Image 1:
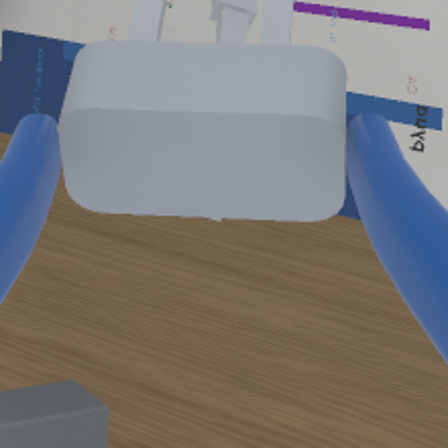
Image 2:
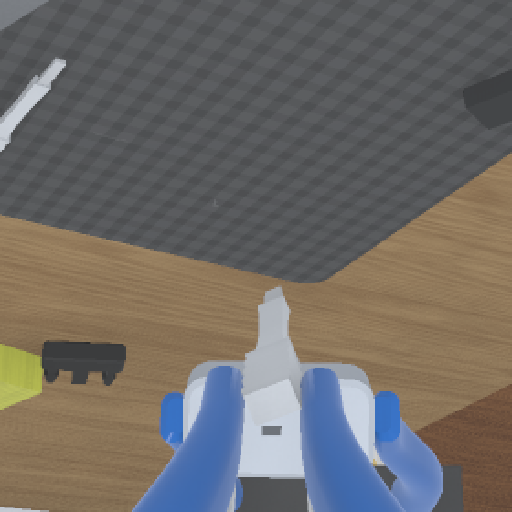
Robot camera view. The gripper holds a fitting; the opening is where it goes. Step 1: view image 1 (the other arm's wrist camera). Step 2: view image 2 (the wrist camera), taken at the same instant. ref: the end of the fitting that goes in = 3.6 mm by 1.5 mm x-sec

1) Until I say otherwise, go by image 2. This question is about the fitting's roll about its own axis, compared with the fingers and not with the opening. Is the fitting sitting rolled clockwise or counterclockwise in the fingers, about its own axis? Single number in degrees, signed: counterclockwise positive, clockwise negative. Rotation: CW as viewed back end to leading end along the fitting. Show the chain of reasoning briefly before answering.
Across its leading end, its midline runs from [266, 295] to [281, 289]
Square in the fingers, that would run from [265, 292] to [282, 292]
So it's rolled about 23° counterclockwise
Final answer: 23
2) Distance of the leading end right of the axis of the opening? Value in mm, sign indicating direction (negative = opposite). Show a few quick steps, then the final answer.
Leading end at [274, 292], opening at [271, 430]
Gap along the axis ≈ 0.8 mm
Pushed straight in, it lands at [274, 291]
Its miss has a component of 2.2 px right
Scale that way ≈ 4.65 px/mm
Offset = 2.2 / 4.65 = 0.5 mm
Final answer: 0.5
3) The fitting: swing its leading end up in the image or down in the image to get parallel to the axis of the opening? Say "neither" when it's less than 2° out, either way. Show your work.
Leading end at [274, 292]
50 mm back along its center line: [272, 362]
If it were straight, that would be at [274, 341]
The difference has a component of 21.0 px down in the image
At about 5.77 px/mm, that's 21.0 / 5.77 = 3.6 mm
Its back end leans asin(3.6 / 50) = 4° that way, so its leading end points up in the image
Final answer: Down
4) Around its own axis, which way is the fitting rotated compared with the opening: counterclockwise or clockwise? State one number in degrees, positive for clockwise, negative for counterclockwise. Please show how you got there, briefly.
Across its leading end, its midline runs from [266, 295] to [281, 289]
Matched to the opening, that would run from [265, 292] to [282, 292]
So it's rolled about 23° counterclockwise
Final answer: -23
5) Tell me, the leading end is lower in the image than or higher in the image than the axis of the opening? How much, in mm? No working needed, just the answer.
Higher, 30.3 mm
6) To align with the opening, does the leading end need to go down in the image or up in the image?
Down
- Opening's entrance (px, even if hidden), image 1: [202, 88]
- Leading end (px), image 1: [211, 216]
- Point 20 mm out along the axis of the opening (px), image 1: [214, 6]
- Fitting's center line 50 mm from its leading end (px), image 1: [233, 10]
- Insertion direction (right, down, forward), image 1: [-0.10, 0.59, -0.80]
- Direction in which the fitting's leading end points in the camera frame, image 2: [0.02, -0.13, 0.99]
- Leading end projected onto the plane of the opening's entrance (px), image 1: [211, 220]
